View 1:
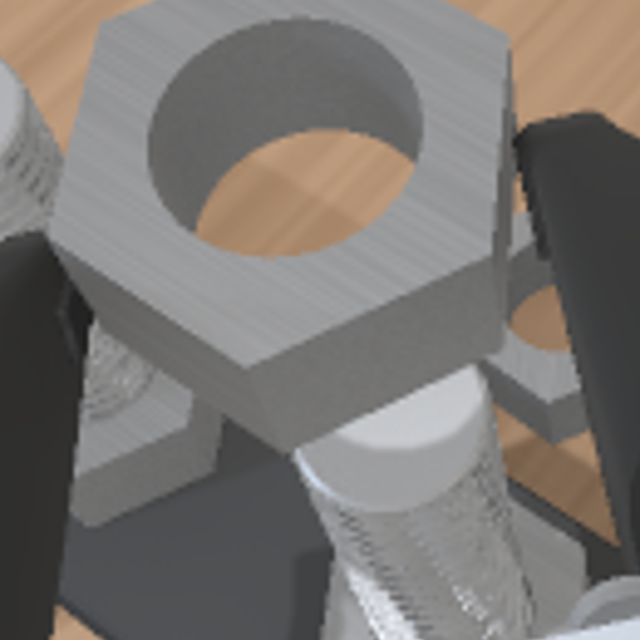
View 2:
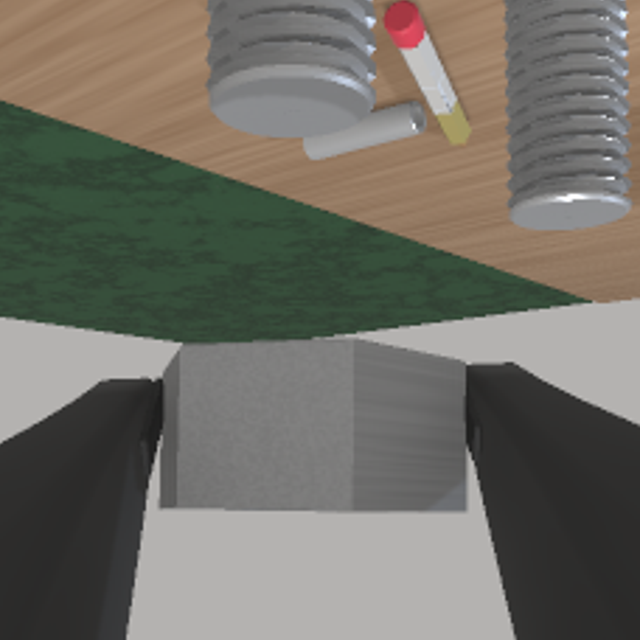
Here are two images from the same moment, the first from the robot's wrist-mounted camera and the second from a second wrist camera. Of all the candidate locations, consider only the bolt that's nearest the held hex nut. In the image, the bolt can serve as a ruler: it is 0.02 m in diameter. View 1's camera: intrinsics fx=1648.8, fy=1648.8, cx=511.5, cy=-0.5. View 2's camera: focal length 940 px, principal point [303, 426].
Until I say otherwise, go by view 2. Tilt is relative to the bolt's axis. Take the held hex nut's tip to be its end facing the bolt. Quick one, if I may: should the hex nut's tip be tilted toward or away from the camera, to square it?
Toward

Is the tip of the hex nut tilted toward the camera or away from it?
away

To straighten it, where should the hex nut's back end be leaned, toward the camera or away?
It should be leaned away from the camera.

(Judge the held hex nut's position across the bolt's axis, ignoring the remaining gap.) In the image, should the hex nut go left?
Yes

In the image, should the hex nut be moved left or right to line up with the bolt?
Left

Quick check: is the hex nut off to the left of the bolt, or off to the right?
It's off to the right.

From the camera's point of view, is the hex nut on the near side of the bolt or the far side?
The far side.

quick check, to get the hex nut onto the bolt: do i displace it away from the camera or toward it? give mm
toward the camera, 3.0 mm
